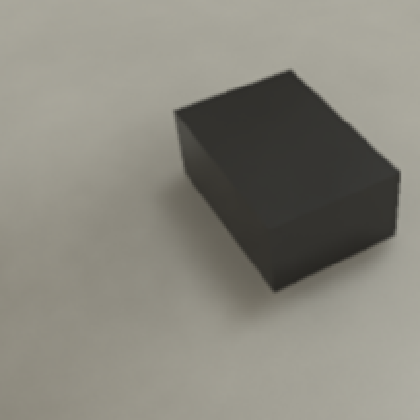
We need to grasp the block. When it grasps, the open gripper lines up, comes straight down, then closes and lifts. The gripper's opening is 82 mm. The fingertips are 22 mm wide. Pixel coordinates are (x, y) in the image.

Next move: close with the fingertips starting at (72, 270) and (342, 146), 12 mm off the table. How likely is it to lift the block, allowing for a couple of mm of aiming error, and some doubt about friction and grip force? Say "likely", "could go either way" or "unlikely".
could go either way
